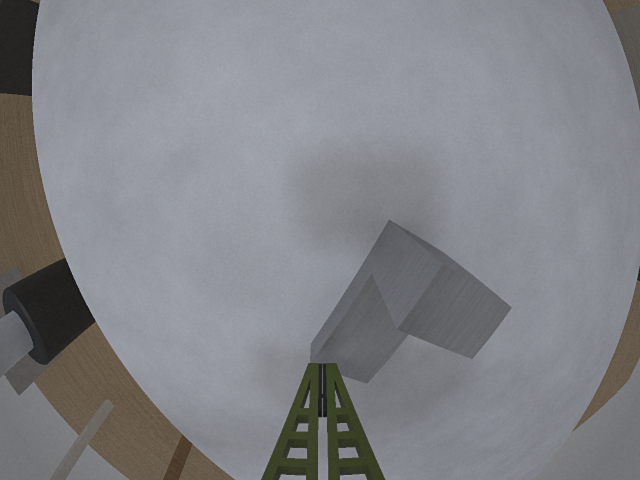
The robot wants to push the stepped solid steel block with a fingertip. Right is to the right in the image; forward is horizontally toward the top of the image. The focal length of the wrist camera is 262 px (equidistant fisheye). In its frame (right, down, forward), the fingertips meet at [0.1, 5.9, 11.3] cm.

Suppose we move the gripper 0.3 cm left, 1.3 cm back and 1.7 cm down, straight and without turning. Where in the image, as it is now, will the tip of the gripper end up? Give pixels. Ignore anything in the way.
[316, 363]

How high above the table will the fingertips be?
0.7 cm

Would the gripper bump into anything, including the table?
Yes.

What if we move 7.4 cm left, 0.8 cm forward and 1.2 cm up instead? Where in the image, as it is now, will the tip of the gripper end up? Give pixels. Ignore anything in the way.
[163, 358]

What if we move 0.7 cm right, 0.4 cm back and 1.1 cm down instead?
[335, 357]
